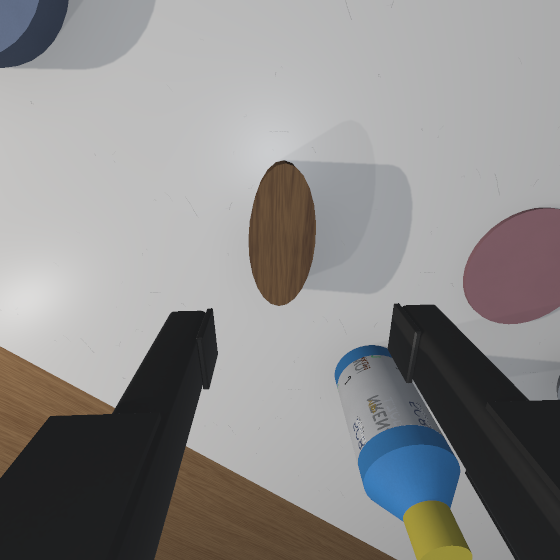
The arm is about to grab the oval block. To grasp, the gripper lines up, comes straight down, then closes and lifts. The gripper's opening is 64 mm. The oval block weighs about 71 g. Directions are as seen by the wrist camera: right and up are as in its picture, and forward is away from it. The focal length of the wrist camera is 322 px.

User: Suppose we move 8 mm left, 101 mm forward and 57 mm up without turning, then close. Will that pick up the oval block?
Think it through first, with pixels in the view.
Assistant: Open fingertips: (233, 223) and (327, 221)
Their height above the table: 27 mm
Way in: clear.
The fingers overlap it by 7 mm from their tips.
Width at the pads: 44 mm
Once gripped, the pads press on it head-on.
Weight: about 71 g
Center of mass: (281, 234), 11 mm horizontally from the middle of where it's gripped
The pads can hold that.
Answer: Yes

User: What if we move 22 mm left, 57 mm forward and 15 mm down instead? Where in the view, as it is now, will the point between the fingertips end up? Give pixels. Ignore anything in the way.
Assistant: (254, 341)

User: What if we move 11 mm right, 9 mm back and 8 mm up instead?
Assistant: (338, 308)

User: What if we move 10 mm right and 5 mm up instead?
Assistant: (329, 314)

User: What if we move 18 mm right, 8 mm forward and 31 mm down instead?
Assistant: (347, 405)
